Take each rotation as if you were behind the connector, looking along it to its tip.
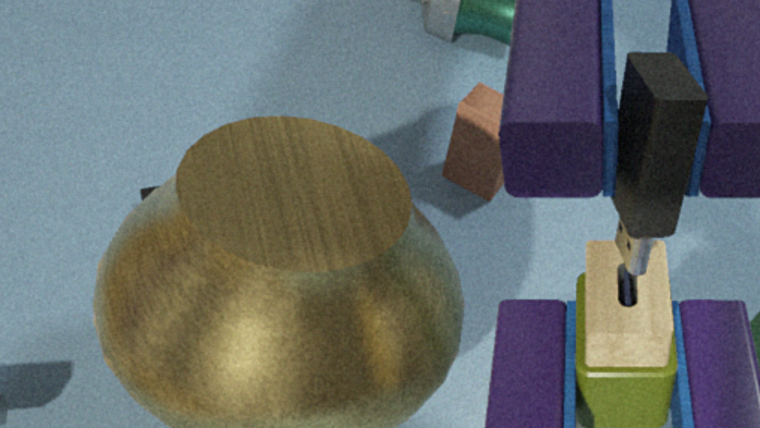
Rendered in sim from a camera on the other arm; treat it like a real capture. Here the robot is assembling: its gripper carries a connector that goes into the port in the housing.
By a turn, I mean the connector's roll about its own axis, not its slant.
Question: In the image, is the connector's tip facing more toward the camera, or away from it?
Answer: Away
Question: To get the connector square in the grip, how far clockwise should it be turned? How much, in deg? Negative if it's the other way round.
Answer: 14
